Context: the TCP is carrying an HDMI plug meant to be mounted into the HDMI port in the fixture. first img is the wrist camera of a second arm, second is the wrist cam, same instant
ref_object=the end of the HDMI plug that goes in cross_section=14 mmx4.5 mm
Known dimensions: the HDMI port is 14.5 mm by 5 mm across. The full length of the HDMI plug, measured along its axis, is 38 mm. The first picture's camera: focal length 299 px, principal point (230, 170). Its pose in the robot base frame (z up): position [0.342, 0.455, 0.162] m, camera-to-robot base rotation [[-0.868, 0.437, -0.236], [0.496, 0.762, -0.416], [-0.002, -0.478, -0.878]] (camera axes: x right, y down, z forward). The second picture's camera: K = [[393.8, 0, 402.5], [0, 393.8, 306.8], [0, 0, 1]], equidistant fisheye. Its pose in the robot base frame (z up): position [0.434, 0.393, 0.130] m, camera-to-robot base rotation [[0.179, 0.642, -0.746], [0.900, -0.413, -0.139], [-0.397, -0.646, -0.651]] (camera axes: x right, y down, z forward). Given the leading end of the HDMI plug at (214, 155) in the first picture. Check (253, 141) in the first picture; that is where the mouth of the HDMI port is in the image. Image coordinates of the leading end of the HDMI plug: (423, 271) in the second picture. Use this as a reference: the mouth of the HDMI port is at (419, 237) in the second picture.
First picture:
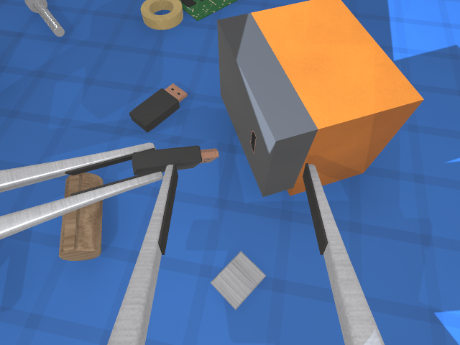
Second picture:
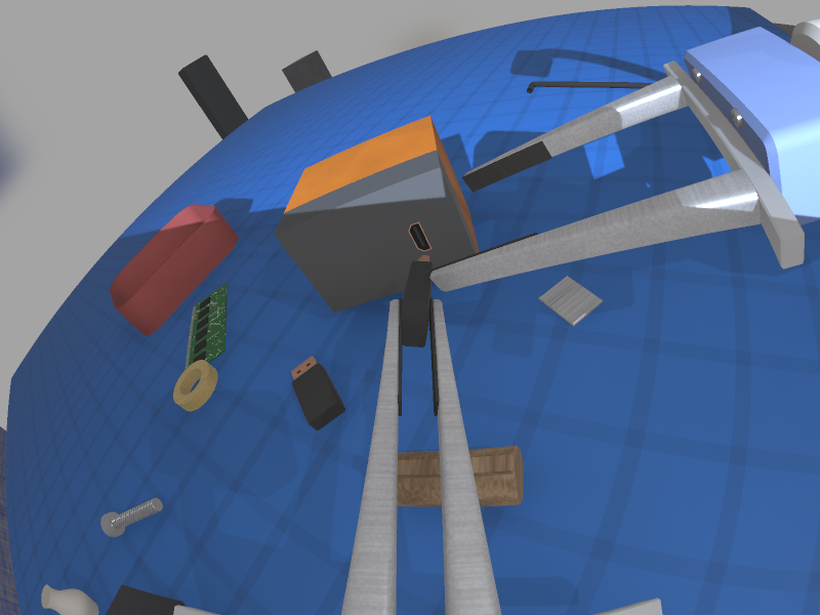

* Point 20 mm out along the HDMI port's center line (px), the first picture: (214, 152)
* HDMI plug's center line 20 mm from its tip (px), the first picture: (174, 159)
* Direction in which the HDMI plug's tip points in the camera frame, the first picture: [0.92, -0.13, 0.37]
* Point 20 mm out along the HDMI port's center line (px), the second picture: (420, 267)
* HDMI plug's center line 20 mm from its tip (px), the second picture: (419, 296)
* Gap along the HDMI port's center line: 20.5 mm
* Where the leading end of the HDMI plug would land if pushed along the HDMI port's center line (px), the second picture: (421, 240)
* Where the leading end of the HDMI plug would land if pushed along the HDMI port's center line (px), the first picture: (253, 144)
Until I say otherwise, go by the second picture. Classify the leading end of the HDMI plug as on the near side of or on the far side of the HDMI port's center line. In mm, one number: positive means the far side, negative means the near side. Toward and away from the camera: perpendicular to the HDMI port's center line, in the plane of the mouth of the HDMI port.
+1.7
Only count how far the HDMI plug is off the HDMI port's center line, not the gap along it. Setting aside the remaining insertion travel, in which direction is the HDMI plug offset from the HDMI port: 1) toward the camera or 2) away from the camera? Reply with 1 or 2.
2
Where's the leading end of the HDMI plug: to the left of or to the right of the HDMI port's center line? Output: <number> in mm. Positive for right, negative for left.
+1.0
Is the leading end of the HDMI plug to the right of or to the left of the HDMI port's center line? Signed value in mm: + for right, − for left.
+1.0
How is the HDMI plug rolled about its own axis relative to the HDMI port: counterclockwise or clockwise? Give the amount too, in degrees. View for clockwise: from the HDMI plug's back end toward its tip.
23 deg clockwise
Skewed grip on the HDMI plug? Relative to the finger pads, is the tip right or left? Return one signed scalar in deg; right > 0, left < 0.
+6
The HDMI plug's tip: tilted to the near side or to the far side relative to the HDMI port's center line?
Far side
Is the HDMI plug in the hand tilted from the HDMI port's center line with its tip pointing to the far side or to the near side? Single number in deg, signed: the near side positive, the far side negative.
-14
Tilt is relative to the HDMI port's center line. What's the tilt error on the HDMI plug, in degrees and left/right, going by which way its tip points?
6° right
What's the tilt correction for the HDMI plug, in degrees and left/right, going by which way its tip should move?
6° left
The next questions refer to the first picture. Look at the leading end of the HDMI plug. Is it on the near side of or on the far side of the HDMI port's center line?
Far side
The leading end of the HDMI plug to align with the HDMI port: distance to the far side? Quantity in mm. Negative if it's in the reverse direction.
-1.5
